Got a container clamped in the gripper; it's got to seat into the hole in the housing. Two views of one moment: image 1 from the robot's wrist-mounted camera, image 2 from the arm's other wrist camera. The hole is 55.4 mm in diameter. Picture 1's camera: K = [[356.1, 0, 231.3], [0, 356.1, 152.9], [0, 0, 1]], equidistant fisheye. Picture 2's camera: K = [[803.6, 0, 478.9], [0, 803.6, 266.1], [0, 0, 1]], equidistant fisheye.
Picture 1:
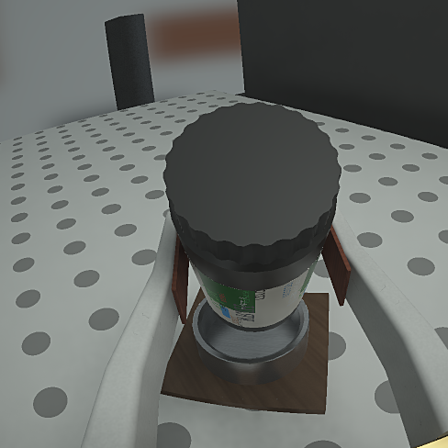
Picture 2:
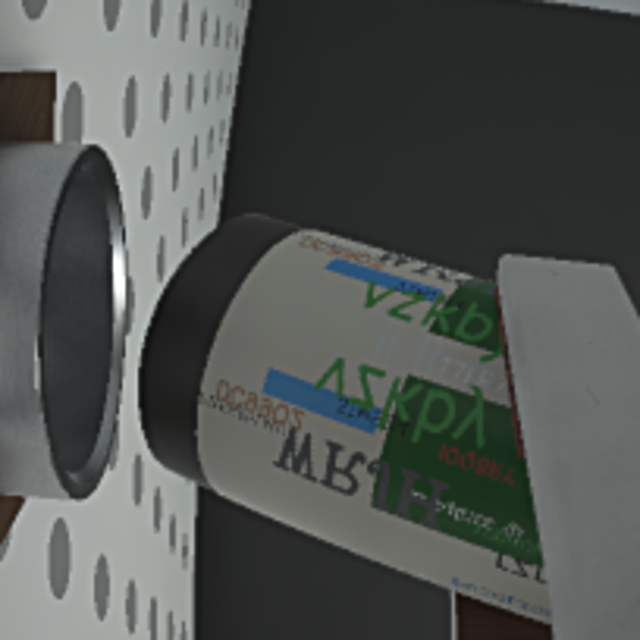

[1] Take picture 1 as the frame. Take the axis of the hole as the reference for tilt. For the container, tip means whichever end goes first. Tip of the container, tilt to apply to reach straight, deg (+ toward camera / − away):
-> 30°
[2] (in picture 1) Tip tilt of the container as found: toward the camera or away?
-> As found, the tip is tilted 30° away from the camera.
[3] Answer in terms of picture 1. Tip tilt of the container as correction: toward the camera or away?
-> As correction, the tip should be tilted 30° toward the camera.
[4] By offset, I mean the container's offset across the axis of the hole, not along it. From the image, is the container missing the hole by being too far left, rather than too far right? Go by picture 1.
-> No
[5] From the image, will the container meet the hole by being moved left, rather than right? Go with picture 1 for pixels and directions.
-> Yes
